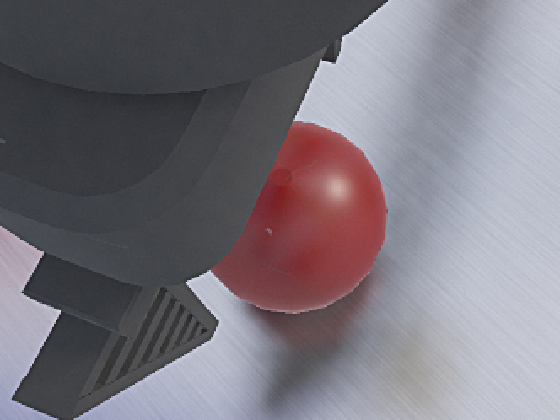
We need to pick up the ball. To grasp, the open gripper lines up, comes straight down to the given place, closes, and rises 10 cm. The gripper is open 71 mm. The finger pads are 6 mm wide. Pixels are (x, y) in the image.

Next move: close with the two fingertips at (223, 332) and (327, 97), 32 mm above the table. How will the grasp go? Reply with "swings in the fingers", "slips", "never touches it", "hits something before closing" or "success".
success
